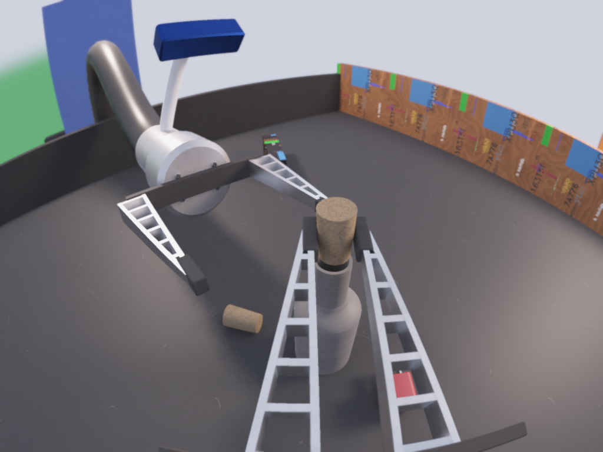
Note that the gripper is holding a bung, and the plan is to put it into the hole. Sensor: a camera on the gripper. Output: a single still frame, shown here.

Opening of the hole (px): (332, 259)
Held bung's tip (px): (334, 253)
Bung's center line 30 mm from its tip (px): (336, 209)
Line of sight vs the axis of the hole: 46.4 degrees
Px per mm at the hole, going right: 1.7
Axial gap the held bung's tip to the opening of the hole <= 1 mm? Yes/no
No
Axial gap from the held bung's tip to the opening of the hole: 9.4 mm
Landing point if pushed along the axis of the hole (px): (333, 266)
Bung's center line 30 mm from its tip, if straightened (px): (338, 208)
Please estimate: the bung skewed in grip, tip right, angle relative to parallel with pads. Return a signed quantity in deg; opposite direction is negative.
1.9
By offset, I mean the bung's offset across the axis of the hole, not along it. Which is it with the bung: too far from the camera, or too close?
Too close to the camera, 5.0 mm.
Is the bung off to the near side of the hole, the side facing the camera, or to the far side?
near
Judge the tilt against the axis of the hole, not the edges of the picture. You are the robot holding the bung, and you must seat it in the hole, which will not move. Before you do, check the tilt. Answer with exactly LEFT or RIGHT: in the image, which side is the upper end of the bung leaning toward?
LEFT
